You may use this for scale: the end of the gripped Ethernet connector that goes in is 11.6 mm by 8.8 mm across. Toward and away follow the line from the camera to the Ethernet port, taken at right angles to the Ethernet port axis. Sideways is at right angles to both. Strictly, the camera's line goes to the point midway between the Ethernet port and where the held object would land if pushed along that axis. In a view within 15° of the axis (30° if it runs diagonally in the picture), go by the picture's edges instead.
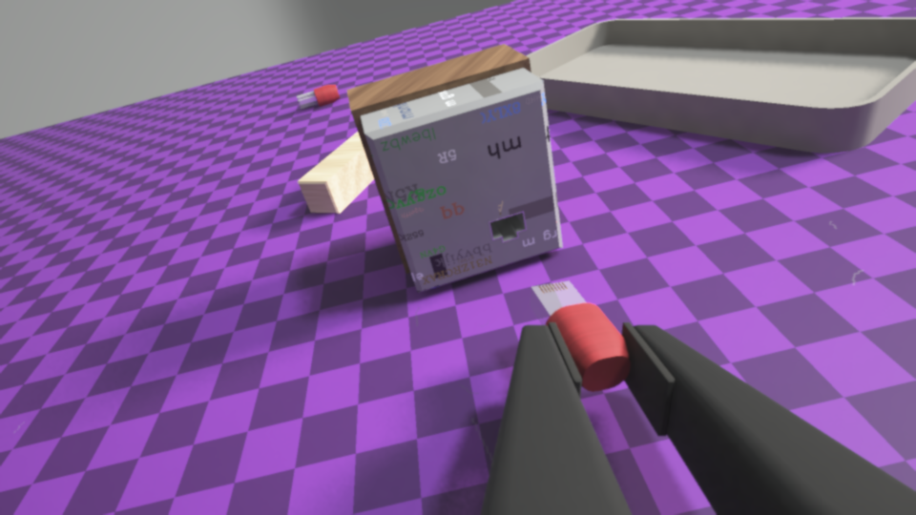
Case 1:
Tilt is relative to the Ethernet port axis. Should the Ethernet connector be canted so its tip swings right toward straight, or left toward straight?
Right

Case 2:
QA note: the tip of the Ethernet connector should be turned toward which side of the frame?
Right

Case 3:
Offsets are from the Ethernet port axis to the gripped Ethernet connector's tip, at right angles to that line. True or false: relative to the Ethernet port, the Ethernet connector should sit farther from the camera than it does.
False

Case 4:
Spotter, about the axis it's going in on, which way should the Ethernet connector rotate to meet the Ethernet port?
Counterclockwise

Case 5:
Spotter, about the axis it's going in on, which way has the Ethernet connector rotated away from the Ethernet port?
Clockwise

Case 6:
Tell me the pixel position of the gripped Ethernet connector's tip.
(548, 292)

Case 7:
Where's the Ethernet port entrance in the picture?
(508, 225)

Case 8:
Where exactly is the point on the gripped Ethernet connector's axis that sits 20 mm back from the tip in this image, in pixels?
(579, 336)

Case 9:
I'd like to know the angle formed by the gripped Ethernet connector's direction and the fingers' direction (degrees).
19

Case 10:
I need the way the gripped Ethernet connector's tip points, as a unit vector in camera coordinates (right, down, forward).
[-0.24, -0.51, 0.82]

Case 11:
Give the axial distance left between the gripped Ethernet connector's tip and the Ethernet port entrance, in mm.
38.7

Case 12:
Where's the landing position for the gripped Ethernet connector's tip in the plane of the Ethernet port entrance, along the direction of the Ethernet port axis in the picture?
(508, 229)

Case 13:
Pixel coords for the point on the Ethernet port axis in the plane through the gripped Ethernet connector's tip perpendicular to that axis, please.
(549, 288)

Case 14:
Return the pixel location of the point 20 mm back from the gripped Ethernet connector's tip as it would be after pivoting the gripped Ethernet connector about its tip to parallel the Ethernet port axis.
(577, 337)
